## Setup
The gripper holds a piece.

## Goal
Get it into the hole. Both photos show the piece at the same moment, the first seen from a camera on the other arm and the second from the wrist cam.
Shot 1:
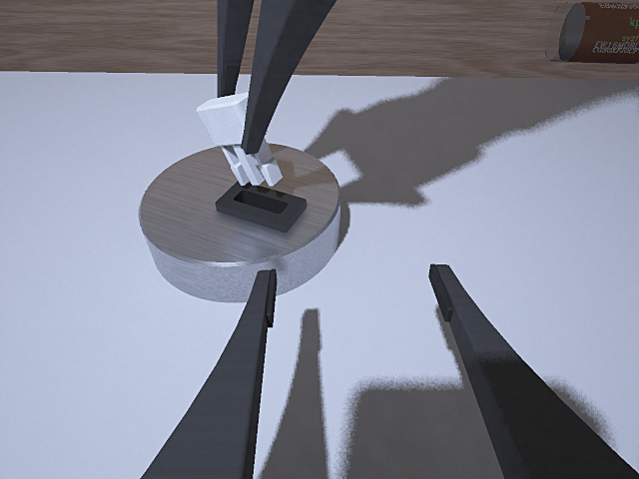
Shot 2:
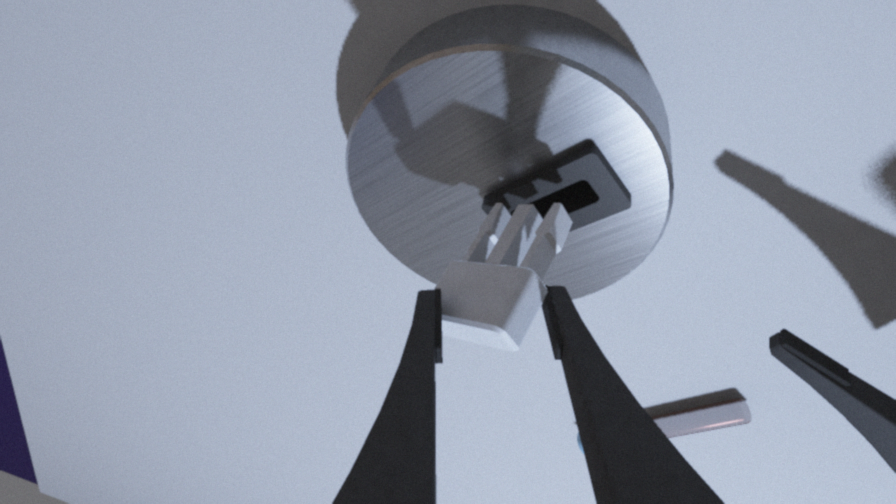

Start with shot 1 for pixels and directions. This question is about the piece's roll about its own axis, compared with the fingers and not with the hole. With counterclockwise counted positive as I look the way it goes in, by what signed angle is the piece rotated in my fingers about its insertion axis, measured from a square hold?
35.9°

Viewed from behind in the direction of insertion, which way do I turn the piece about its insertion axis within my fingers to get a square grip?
Clockwise

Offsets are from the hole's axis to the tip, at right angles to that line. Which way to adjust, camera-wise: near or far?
Near.

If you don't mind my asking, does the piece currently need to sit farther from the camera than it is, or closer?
closer

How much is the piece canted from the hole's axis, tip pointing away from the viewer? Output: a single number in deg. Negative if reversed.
-12.7

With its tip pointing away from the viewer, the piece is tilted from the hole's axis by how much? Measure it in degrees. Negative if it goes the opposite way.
-12.7

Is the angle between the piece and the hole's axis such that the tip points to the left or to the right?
Right

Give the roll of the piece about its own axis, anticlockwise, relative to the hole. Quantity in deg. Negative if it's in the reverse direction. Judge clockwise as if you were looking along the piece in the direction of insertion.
-9.0
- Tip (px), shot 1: (261, 181)
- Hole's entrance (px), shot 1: (260, 201)
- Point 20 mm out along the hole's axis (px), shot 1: (255, 165)
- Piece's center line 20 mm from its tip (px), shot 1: (242, 142)
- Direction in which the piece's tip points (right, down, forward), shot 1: [0.35, 0.78, 0.52]
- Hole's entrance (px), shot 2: (553, 206)
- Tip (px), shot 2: (532, 212)
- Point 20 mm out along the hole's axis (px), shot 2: (545, 256)
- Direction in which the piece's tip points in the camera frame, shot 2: [0.48, -0.77, 0.41]
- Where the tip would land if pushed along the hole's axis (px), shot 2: (535, 196)
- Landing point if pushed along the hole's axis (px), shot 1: (262, 193)
